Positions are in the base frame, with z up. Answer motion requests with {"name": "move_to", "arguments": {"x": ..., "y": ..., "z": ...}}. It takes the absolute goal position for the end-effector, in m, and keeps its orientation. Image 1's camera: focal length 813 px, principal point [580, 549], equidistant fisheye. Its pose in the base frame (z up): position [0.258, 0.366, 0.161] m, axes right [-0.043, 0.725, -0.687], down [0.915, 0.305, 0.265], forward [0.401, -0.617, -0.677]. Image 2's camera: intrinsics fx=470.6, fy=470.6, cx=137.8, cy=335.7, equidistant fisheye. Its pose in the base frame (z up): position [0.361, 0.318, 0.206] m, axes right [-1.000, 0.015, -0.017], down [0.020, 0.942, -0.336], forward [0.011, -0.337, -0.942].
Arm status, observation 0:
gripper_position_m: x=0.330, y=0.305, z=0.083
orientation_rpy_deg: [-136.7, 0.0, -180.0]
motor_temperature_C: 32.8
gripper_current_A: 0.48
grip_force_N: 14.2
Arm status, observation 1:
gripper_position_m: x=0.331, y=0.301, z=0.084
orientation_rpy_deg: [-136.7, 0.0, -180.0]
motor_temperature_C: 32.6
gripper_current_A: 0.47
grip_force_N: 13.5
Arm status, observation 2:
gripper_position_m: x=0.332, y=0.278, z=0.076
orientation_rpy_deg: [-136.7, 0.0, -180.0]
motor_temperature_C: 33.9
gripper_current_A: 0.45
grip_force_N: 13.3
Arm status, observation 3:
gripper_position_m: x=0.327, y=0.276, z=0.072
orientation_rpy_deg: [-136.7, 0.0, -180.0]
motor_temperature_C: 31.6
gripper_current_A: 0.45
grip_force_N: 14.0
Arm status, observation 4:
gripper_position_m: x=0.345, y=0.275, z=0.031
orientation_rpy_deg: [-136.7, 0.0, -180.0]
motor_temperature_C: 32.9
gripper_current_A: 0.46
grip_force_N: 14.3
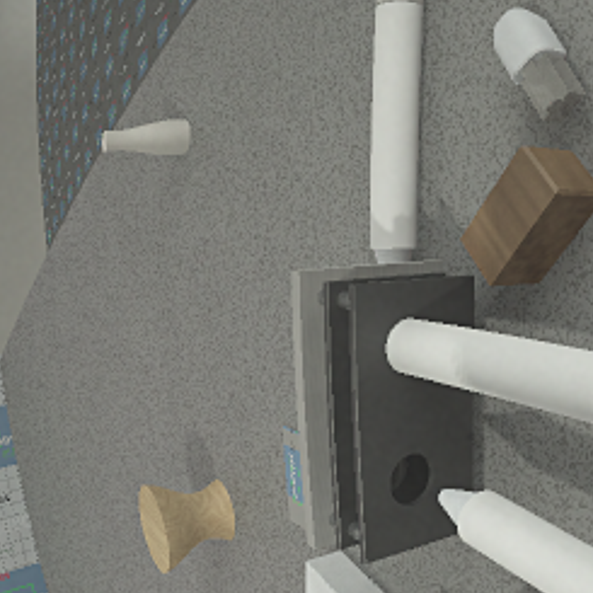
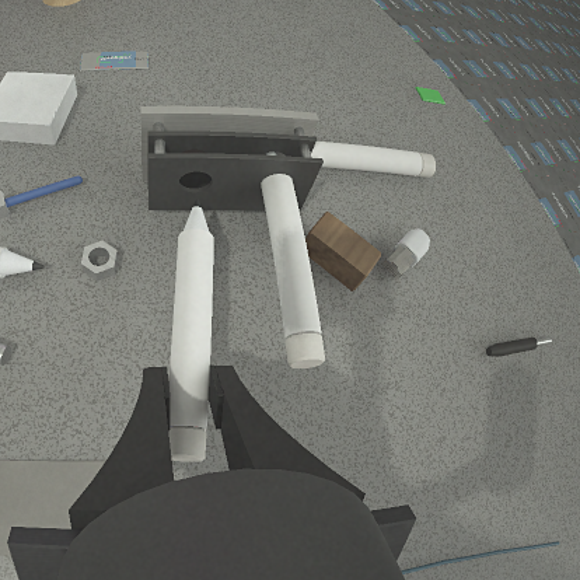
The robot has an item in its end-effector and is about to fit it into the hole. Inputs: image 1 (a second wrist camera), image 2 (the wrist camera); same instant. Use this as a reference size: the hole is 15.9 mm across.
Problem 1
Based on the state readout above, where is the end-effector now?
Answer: x=0.345, y=0.275, z=0.031
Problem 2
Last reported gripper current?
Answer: 0.46 A
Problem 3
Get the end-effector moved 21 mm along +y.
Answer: {"name": "move_to", "arguments": {"x": 0.345, "y": 0.296, "z": 0.031}}
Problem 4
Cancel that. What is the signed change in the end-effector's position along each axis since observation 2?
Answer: x=0.013, y=-0.003, z=-0.045
